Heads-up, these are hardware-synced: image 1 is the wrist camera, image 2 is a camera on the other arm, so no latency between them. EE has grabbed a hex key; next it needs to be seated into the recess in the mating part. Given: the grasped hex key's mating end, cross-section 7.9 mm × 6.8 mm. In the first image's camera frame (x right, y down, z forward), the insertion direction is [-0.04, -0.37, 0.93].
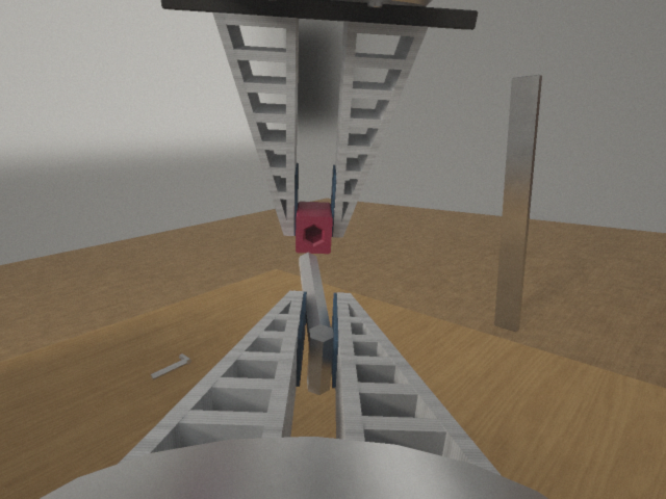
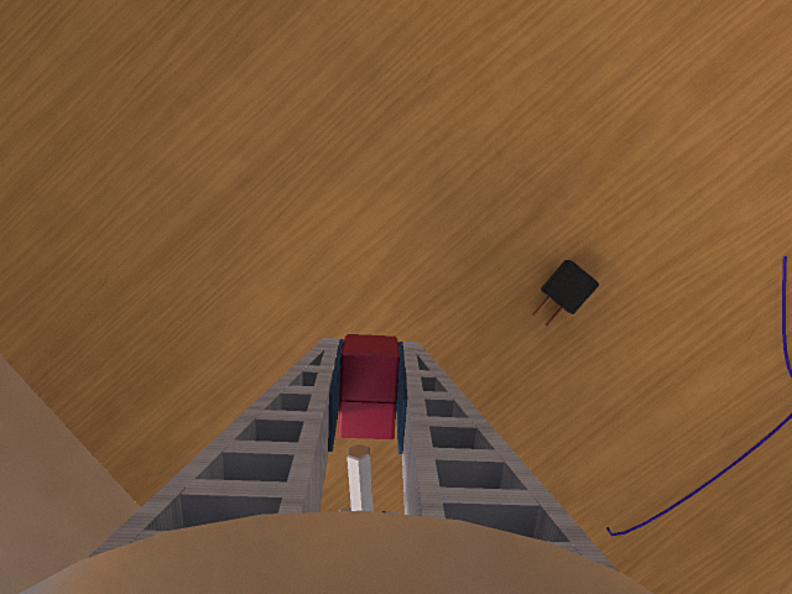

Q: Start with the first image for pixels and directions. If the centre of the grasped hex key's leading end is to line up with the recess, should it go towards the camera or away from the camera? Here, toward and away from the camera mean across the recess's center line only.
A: Towards
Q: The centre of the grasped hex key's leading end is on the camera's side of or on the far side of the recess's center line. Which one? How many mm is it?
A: Far side, 6.1 mm
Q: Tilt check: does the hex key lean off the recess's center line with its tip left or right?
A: Left
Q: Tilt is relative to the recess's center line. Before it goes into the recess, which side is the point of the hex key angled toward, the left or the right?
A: It's angled toward the left.
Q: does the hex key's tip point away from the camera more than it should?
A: no
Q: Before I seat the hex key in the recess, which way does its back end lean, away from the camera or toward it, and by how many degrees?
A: Away from the camera, by 6.4 degrees.
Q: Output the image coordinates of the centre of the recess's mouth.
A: (313, 235)
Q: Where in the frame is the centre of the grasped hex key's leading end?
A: (307, 260)
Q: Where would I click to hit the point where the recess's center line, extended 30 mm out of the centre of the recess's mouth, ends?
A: (313, 264)
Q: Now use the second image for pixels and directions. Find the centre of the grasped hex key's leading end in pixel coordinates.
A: (358, 450)
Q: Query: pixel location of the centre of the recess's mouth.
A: (367, 423)
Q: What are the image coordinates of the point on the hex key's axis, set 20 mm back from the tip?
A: (362, 503)
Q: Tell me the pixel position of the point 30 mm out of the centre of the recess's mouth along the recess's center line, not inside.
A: (362, 515)
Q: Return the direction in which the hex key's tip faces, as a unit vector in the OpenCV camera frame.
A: [-0.03, -0.94, -0.33]
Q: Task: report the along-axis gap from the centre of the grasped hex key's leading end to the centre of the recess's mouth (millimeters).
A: 12.4 mm
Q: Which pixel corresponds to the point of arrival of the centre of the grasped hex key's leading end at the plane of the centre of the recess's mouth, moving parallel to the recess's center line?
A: (360, 413)
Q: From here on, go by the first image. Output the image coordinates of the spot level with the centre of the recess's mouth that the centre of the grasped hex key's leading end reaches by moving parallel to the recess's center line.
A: (308, 248)
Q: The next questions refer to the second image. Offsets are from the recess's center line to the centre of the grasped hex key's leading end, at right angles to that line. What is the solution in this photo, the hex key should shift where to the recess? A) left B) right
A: B
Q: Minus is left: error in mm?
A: -2.1 mm
